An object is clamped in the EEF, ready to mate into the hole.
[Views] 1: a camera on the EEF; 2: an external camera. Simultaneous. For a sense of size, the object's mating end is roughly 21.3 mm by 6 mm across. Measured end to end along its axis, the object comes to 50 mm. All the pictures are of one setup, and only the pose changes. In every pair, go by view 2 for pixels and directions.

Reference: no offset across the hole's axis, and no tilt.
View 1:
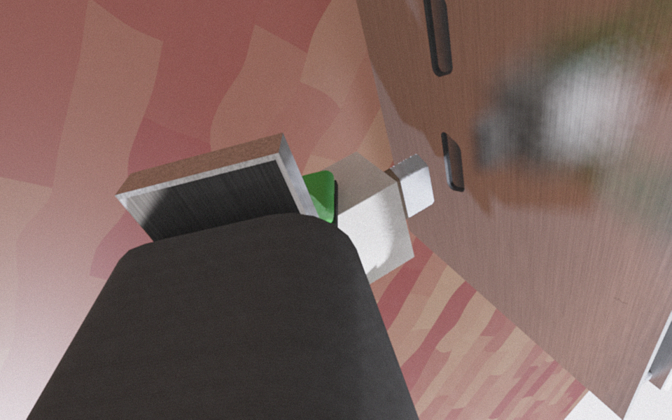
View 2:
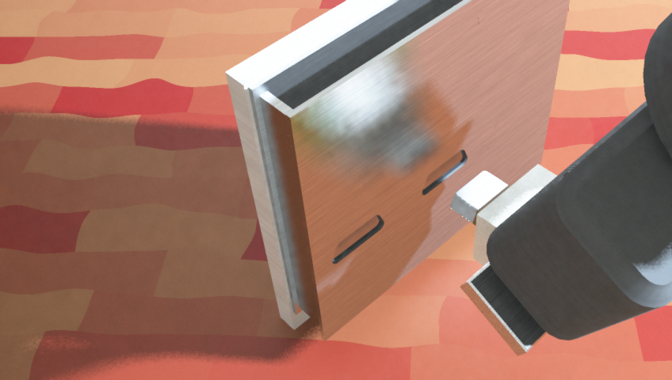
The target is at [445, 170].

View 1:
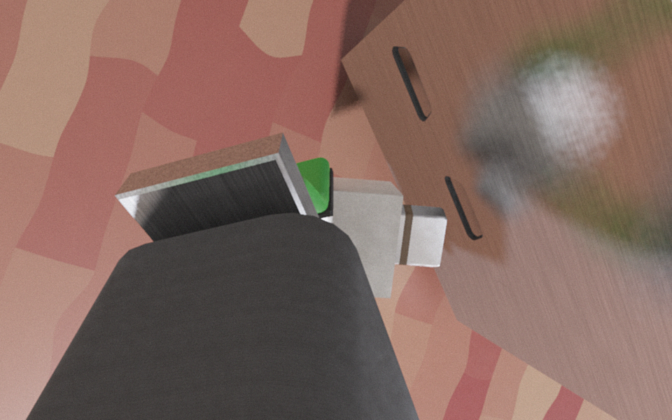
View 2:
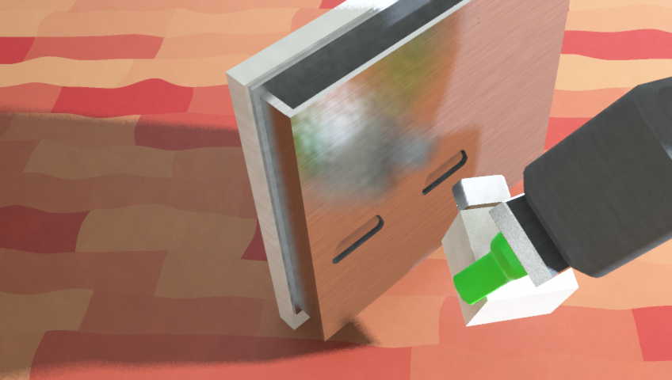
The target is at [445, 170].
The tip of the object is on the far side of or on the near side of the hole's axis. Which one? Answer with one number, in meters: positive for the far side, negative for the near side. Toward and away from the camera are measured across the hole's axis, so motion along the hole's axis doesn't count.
0.003

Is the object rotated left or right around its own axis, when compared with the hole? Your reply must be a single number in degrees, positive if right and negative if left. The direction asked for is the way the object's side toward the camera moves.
5

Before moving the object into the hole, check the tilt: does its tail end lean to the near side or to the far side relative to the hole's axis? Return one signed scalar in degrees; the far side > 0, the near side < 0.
-6
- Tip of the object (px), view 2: [479, 180]
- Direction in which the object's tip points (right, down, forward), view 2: [-0.20, -0.87, 0.45]

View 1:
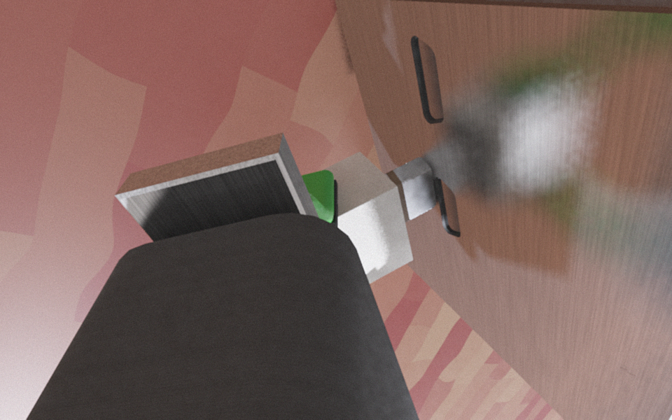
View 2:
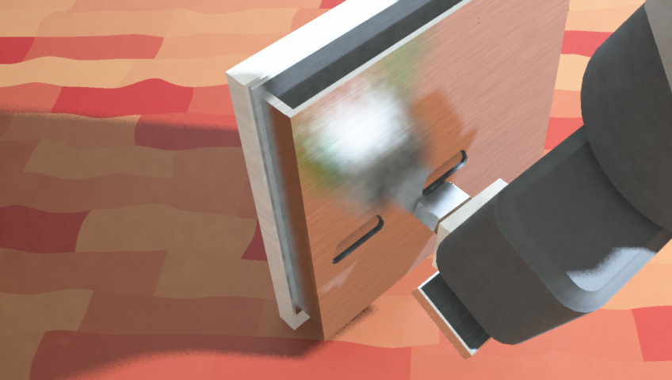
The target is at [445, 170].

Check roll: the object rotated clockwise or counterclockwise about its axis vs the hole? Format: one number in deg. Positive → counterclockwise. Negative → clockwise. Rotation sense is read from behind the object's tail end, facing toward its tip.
-3

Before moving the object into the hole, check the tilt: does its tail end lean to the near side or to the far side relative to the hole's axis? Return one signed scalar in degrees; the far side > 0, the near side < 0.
3
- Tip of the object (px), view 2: [432, 196]
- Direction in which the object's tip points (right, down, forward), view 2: [-0.67, -0.56, 0.48]

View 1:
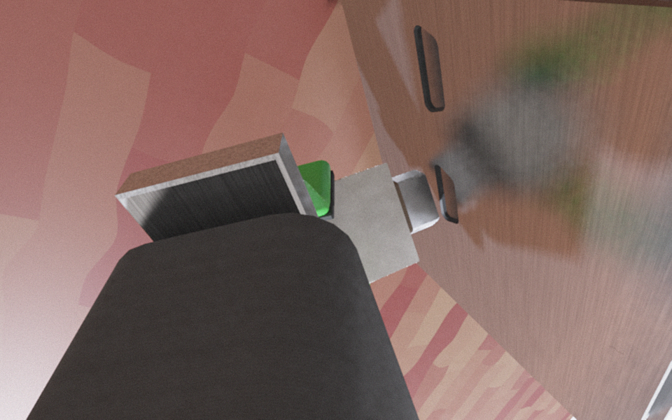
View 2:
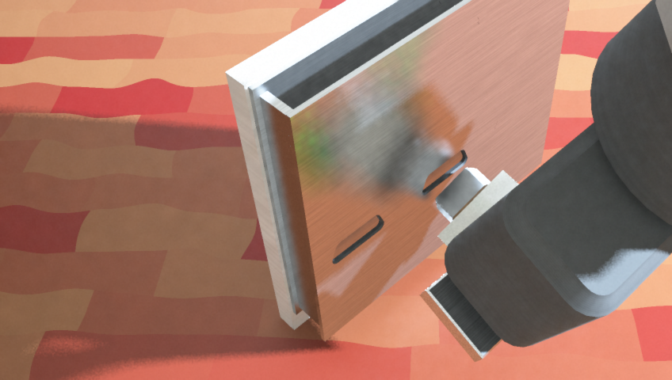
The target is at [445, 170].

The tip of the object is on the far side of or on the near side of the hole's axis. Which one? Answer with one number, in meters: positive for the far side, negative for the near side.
0.004

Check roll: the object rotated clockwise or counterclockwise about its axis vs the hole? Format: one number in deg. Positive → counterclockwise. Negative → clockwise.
32

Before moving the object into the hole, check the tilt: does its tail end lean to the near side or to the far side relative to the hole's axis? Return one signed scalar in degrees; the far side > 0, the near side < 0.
-5
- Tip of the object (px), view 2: [453, 185]
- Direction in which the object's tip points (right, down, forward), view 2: [-0.54, -0.61, 0.57]

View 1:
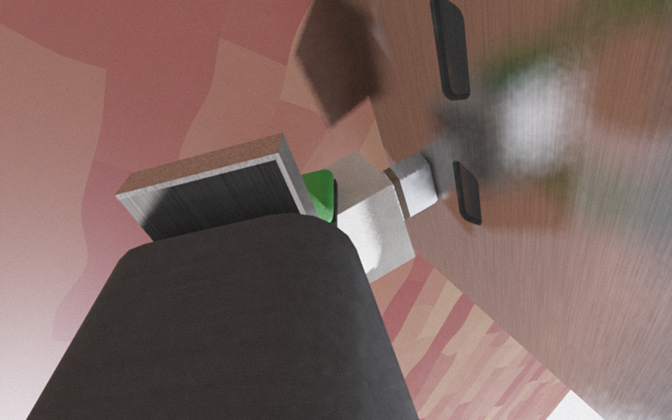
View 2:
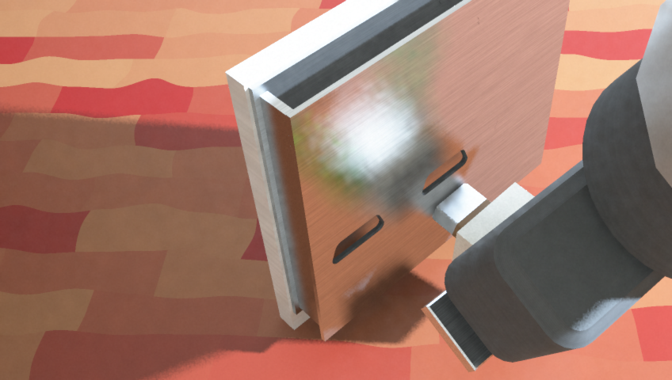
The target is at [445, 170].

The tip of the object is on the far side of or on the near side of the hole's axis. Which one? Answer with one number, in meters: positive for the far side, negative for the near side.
0.017

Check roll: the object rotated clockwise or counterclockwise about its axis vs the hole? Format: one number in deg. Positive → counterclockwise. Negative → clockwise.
3

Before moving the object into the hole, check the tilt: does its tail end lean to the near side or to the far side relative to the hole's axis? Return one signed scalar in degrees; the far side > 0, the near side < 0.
5
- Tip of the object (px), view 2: [450, 198]
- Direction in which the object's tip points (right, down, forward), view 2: [-0.68, -0.59, 0.44]

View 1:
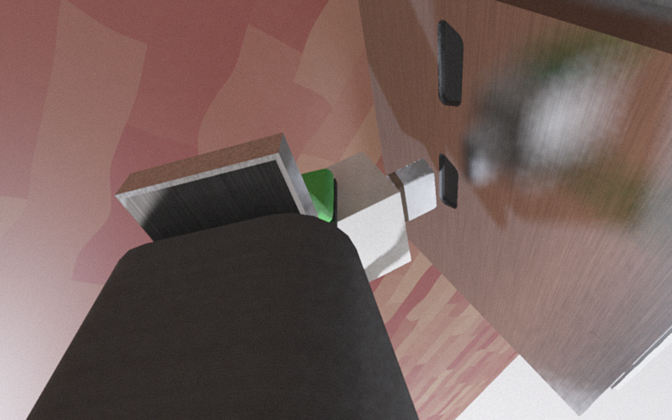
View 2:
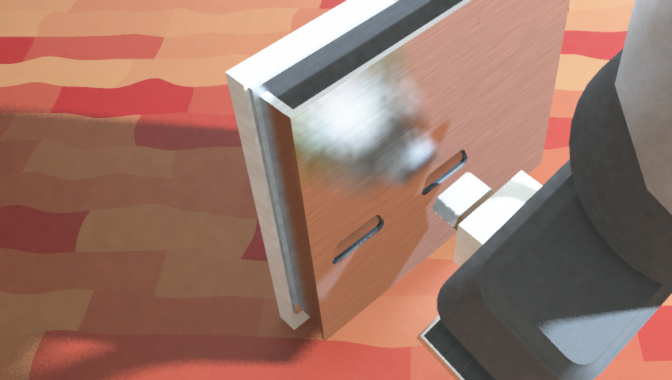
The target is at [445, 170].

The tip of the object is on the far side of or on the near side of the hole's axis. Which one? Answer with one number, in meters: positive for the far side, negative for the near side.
-0.004

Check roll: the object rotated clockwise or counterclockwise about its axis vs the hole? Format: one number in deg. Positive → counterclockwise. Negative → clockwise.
4

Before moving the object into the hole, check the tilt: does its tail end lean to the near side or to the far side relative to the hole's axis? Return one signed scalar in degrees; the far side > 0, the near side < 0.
4
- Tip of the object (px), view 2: [451, 189]
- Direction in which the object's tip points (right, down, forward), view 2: [-0.68, -0.58, 0.45]
